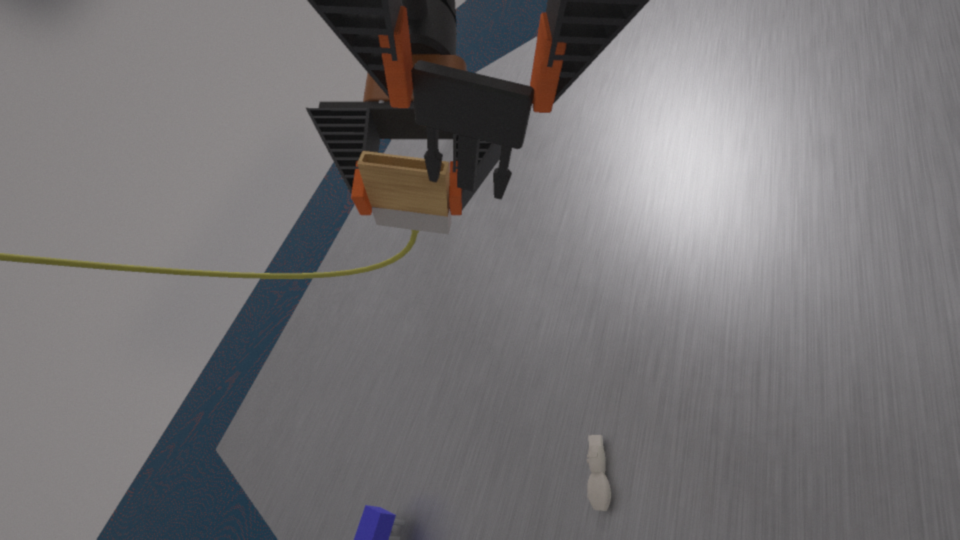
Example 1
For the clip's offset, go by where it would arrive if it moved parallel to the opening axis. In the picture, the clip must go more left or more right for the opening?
More left
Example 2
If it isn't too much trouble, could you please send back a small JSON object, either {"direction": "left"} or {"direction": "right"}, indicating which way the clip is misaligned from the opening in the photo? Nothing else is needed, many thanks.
{"direction": "right"}
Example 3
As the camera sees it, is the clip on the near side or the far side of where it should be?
the near side
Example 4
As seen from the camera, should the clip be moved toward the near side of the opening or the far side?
far
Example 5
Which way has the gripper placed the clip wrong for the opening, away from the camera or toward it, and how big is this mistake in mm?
Toward the camera, 20 mm.
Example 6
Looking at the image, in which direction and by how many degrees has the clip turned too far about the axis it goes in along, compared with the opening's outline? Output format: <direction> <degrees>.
clockwise 8
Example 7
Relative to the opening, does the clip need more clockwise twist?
No.
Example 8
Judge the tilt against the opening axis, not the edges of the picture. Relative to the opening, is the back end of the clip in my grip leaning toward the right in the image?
Yes
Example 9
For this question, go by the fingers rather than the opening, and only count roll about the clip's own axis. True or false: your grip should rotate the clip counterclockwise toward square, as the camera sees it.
True
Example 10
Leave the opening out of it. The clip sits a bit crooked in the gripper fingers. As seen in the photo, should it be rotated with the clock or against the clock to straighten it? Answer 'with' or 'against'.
against
